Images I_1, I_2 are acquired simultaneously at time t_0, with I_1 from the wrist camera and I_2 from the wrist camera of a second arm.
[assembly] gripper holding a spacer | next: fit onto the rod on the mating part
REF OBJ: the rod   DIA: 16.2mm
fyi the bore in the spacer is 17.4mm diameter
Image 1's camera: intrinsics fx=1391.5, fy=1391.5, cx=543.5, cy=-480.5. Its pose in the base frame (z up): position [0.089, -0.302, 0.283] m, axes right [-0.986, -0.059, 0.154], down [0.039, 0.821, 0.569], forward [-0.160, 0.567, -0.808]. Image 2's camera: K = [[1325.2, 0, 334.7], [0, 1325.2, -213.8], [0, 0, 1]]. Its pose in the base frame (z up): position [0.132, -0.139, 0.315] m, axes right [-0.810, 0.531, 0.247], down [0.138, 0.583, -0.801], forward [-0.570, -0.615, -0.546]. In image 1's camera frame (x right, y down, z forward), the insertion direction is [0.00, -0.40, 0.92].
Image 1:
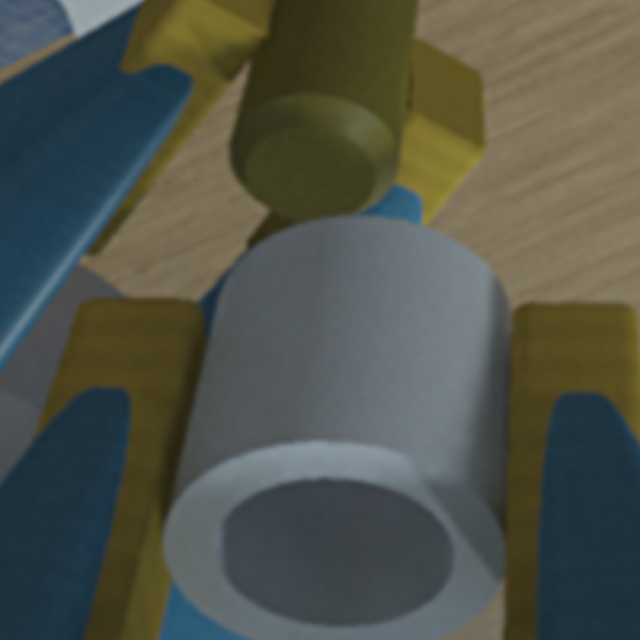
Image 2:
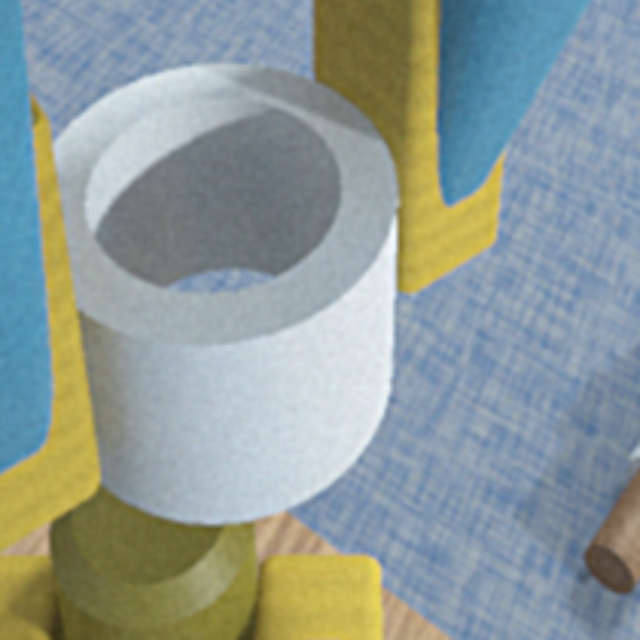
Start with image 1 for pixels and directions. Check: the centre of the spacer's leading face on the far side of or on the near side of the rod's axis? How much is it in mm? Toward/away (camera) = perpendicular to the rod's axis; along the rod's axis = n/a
0 mm
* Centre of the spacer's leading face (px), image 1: (366, 318)
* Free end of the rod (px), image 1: (310, 175)
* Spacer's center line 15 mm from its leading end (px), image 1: (342, 504)
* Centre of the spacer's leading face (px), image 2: (226, 363)
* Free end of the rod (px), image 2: (150, 506)
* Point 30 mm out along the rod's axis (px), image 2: (119, 240)
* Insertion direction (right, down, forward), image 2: [0.00, 0.87, 0.50]
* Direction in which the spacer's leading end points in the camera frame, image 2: [0.00, 0.87, 0.50]
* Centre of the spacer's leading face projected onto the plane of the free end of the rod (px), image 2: (232, 471)
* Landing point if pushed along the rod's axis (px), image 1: (383, 187)
